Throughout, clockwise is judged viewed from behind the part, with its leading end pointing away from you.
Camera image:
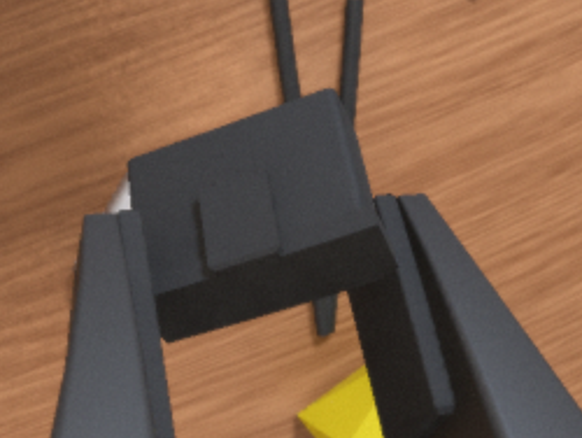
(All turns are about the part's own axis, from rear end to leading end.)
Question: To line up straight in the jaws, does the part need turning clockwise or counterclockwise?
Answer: Clockwise
